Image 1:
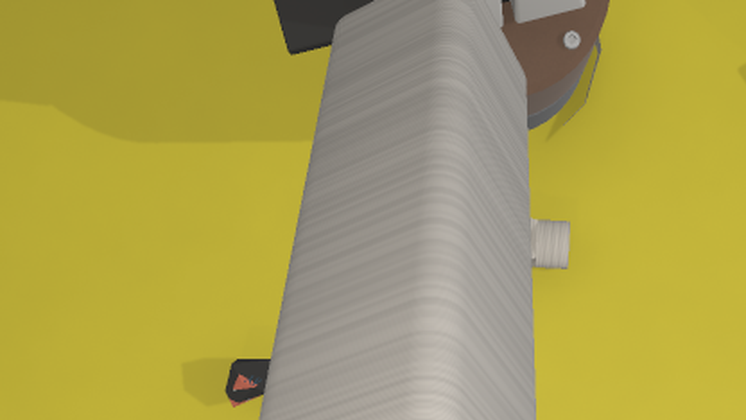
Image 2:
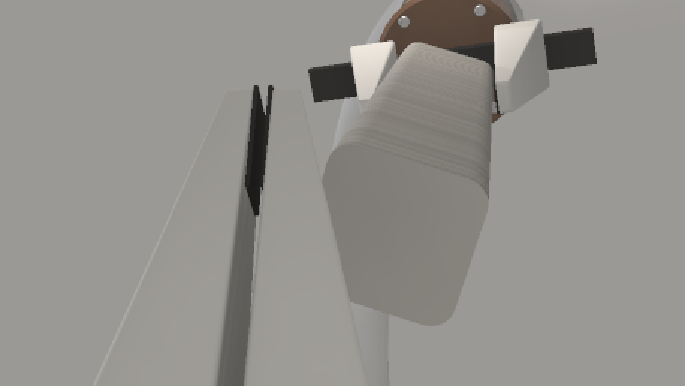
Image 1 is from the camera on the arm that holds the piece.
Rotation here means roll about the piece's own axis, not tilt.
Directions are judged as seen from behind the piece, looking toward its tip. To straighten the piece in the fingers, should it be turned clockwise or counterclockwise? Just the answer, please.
Clockwise
